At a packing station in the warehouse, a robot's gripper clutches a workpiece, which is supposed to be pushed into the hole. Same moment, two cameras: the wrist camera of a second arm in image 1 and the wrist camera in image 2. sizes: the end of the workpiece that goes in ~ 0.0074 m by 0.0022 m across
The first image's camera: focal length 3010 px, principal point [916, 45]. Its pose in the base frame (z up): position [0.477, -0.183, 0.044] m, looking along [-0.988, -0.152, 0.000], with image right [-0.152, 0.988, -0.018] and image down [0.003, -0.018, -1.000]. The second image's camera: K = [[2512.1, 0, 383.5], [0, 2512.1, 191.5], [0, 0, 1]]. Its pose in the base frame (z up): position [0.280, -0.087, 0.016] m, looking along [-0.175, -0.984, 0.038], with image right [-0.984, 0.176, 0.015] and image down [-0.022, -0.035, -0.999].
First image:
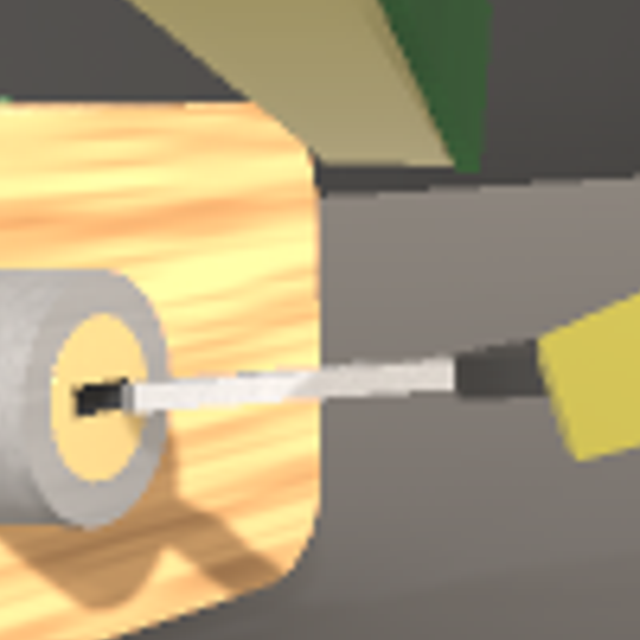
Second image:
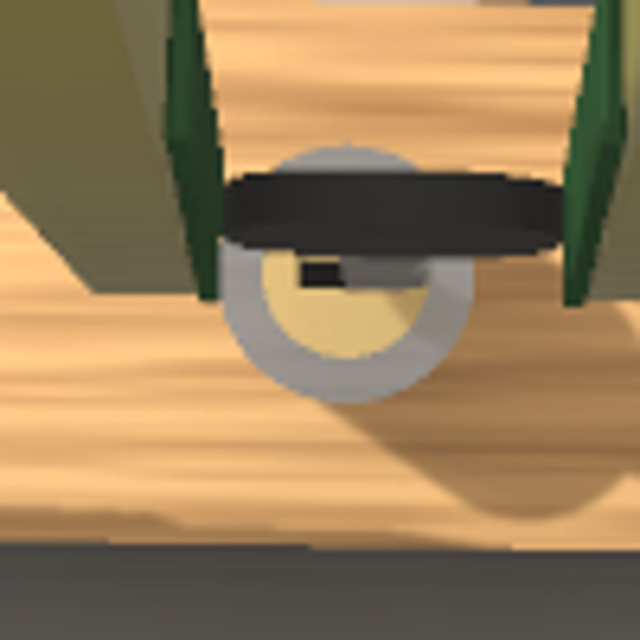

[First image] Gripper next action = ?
Tilt the workpiece's rear end 5 degrees down in the image, pivoting on its tip. Move the workpiece 3.7 mm closer to the camera. Then guide it straight in.
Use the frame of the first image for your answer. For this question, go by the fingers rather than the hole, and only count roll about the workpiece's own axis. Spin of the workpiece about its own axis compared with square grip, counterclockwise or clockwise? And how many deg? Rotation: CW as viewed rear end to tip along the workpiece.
0 degrees
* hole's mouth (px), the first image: [100, 398]
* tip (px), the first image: [129, 396]
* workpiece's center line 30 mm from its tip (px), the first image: [455, 371]
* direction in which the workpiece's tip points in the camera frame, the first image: [-0.94, 0.10, 0.32]
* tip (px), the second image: [392, 278]
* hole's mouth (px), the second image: [346, 273]
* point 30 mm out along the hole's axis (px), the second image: [338, 271]
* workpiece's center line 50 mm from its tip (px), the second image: [393, 202]
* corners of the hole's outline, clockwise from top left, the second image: [297, 257], [394, 259], [394, 290], [297, 288]
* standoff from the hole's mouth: 0.2 mm
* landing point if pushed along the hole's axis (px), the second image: [392, 278]
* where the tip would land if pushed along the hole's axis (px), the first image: [126, 396]
